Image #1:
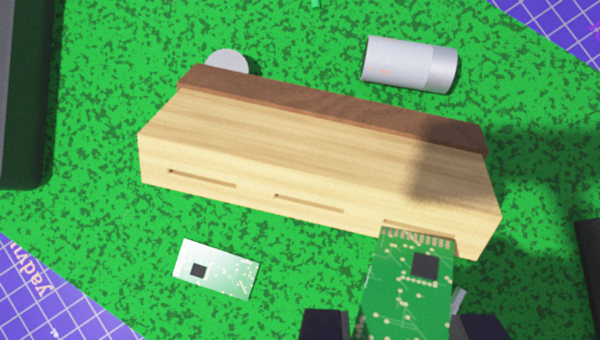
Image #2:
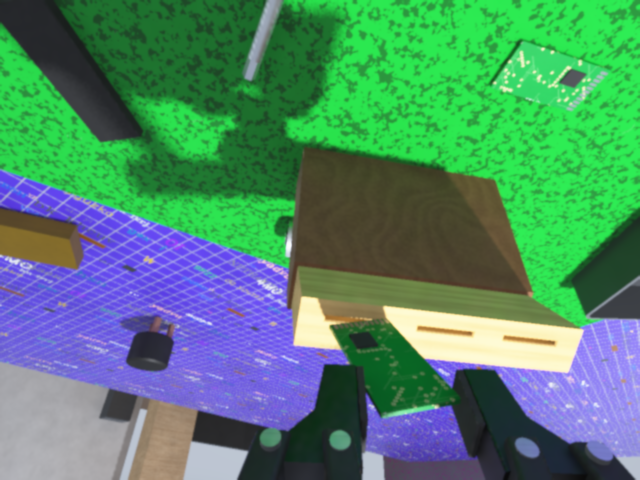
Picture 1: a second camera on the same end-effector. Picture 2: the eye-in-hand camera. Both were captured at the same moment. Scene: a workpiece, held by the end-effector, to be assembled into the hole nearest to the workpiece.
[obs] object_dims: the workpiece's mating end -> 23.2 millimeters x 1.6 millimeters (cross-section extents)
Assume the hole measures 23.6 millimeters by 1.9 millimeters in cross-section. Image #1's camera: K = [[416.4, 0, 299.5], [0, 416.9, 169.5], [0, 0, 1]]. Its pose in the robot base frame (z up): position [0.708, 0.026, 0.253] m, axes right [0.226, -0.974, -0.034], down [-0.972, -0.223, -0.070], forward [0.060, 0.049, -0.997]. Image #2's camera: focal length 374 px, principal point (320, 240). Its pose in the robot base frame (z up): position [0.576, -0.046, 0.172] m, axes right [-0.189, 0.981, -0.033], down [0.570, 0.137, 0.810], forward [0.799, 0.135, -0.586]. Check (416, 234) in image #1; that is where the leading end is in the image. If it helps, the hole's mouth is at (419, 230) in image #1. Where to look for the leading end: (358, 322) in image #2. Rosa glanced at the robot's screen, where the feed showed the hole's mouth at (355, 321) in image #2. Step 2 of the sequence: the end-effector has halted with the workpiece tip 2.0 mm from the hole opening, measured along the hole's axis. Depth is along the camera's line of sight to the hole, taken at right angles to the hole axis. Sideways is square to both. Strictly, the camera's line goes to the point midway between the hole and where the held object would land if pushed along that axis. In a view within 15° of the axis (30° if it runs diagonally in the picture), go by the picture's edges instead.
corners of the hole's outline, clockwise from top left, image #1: (384, 220), (456, 236), (453, 240), (383, 224)
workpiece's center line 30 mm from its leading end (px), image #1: (404, 308)
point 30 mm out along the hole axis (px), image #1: (425, 306)
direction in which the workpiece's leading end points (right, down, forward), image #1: [0.33, -0.54, 0.78]
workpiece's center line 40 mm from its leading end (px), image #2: (408, 389)
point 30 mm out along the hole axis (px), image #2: (373, 366)
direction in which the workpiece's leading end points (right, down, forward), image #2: [-0.25, -0.26, 0.93]
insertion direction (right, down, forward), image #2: [-0.10, -0.25, 0.96]
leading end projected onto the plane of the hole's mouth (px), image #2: (357, 320)
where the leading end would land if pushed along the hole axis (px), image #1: (416, 230)

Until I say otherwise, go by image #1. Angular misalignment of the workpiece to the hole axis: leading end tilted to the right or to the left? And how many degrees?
right, 9 degrees

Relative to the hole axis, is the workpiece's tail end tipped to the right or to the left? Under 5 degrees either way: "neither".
left

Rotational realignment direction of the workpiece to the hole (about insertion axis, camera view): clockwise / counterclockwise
clockwise

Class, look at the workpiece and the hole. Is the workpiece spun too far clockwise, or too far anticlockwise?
anticlockwise

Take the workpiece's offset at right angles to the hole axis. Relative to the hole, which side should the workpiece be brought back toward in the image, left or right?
Right

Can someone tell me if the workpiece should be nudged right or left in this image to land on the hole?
It should be nudged right.

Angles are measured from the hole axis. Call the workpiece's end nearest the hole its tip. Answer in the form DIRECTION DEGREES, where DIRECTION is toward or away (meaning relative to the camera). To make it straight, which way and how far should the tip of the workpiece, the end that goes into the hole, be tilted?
toward 3

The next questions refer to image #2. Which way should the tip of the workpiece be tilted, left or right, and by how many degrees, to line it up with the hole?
Right, 8 degrees

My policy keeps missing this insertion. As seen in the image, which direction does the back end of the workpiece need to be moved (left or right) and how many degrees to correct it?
Left, 8 degrees

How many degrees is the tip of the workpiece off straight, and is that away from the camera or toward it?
4°, toward the camera

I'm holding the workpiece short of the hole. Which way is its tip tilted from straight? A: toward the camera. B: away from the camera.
A
